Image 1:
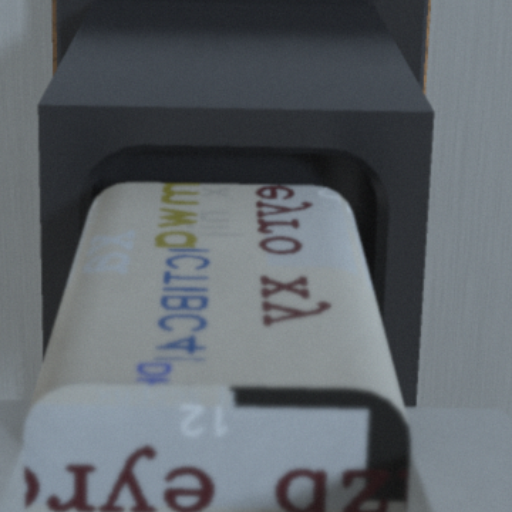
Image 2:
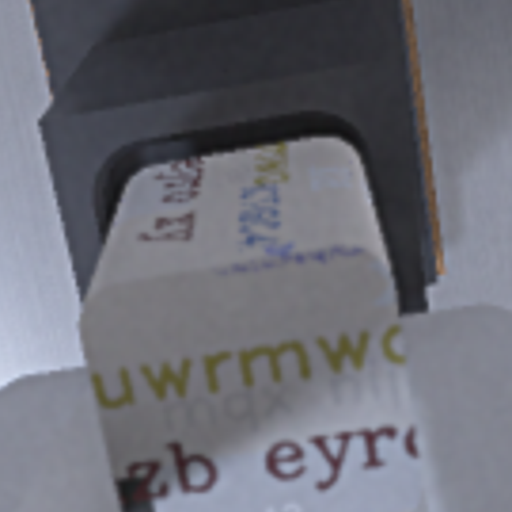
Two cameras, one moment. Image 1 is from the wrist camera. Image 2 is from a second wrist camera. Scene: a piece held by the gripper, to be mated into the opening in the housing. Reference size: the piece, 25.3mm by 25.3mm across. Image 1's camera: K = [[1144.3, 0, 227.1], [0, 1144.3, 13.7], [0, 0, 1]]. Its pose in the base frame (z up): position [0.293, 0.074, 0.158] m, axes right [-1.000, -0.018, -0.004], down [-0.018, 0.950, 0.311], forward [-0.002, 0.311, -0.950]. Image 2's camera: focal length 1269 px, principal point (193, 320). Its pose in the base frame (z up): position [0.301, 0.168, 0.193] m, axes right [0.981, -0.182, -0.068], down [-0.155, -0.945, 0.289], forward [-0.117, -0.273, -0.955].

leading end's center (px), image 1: (219, 307)
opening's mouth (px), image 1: (232, 290)
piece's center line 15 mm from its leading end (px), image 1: (218, 392)
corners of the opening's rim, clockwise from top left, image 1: (88, 153), (381, 158), (368, 420), (91, 415)
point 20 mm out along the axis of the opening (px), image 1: (232, 402)
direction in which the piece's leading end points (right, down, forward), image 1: [0.00, -0.23, 0.97]
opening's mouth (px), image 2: (245, 261)
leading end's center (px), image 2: (255, 266)
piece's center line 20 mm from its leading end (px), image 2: (254, 338)
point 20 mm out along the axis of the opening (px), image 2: (242, 330)
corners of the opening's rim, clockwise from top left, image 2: (91, 158), (355, 111), (391, 359), (145, 396)
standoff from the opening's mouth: 3.0 mm
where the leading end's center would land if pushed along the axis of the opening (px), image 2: (256, 257)
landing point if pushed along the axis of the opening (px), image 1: (219, 292)
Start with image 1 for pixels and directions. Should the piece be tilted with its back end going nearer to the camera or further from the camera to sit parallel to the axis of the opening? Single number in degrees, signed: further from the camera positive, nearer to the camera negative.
0
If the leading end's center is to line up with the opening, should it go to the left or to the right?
right
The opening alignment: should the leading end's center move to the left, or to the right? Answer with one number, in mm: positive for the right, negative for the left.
+1.2
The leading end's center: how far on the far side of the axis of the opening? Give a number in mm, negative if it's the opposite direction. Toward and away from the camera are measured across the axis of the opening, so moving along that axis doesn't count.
+0.2
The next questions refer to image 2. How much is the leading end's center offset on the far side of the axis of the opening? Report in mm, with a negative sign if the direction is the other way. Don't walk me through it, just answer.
-0.5
